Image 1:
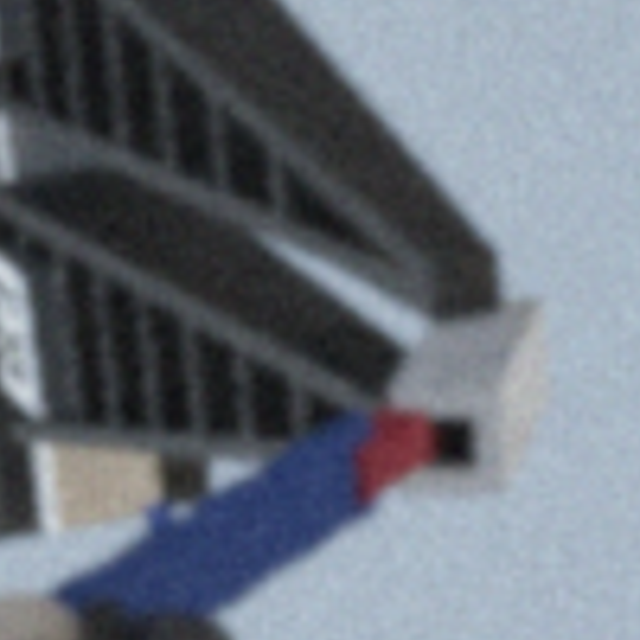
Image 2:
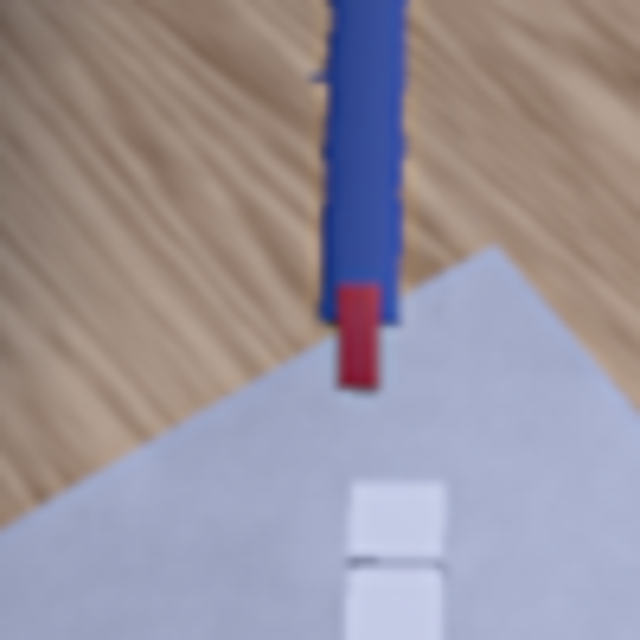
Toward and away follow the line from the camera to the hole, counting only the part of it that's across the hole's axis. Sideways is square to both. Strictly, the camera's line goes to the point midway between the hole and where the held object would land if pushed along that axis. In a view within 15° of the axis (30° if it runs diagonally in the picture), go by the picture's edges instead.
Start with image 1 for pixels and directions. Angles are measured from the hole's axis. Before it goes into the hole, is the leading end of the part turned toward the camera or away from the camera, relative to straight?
toward
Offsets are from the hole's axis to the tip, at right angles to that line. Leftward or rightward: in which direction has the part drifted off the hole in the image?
Leftward
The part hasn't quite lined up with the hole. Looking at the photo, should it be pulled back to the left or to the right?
It should be pulled back to the right.
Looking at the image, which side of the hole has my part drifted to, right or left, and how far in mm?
Left, 3 mm
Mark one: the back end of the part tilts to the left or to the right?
left
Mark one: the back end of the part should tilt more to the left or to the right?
right
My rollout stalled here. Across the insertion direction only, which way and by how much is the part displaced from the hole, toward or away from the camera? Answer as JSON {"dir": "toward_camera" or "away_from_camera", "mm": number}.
{"dir": "toward_camera", "mm": 3}
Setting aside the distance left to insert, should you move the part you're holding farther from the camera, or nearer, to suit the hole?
Farther
